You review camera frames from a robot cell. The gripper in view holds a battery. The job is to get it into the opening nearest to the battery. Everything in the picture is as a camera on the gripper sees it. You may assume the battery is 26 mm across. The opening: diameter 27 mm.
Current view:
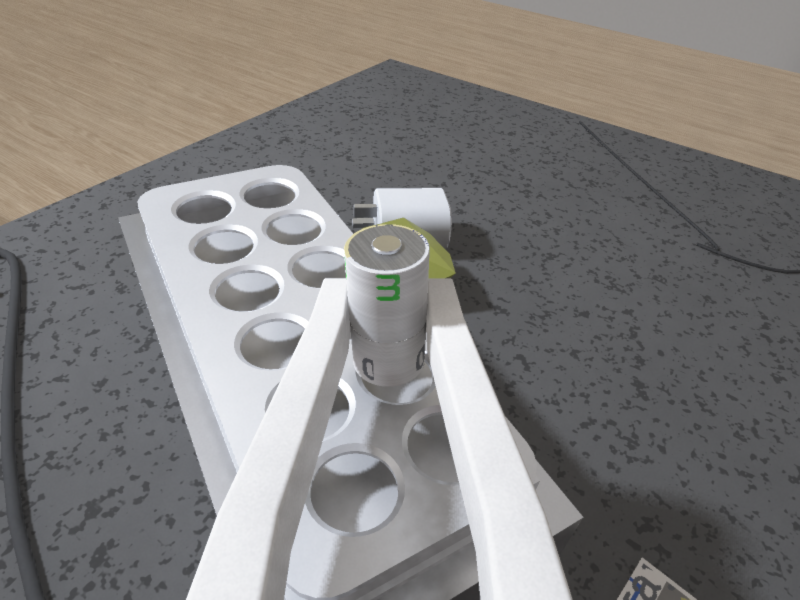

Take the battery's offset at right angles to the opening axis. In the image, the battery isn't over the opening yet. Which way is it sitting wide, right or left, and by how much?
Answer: Left, 3.4 mm
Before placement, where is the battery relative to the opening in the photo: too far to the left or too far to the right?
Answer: It's too far to the left.
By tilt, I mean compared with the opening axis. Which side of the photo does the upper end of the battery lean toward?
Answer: The left.
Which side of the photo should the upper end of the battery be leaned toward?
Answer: The right.
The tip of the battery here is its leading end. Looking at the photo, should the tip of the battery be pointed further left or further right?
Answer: It should be pointed further left.
